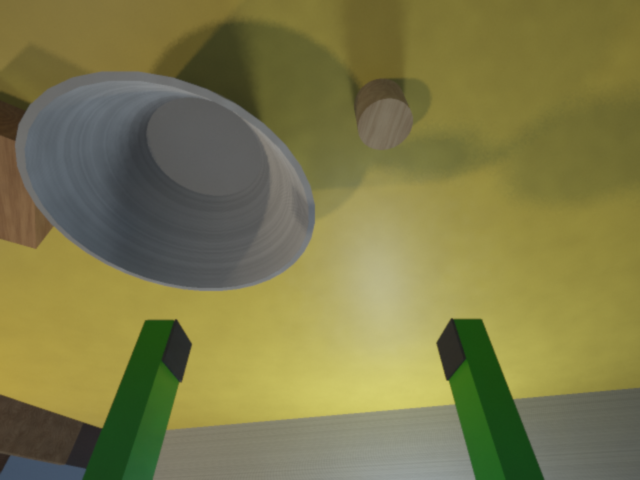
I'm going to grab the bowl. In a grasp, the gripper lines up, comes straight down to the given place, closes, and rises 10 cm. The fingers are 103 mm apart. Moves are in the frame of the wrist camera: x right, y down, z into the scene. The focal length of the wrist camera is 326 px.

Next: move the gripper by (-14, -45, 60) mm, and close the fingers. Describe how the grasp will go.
It swings in the fingers, since they grip too far from its center of mass.
